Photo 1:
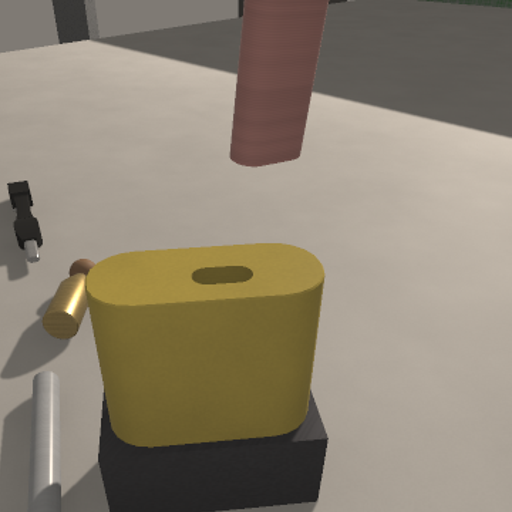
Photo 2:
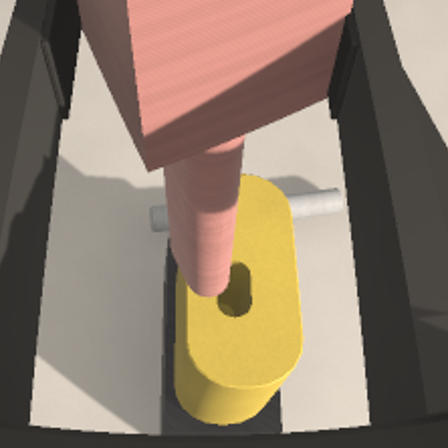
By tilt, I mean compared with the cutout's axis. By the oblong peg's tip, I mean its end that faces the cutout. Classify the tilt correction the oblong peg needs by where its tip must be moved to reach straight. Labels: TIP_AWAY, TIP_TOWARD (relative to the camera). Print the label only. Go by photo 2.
TIP_TOWARD

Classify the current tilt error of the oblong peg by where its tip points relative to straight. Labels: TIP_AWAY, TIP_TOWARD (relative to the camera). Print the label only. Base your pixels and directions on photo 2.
TIP_AWAY

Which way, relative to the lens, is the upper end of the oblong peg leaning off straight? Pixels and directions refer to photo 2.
Toward the lens

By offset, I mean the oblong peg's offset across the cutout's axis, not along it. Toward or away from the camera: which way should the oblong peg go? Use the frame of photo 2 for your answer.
Away from the camera

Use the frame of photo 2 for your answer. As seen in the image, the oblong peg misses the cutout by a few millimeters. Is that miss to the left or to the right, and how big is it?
To the left, 7.6 mm

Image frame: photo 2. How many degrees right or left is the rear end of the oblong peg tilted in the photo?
3° left.

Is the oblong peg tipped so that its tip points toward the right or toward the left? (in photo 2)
Its tip points toward the right.

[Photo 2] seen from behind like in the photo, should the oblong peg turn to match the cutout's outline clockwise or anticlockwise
clockwise

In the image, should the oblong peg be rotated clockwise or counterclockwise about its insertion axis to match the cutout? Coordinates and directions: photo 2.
clockwise

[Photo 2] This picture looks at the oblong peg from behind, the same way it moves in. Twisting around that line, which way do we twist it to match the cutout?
Clockwise.
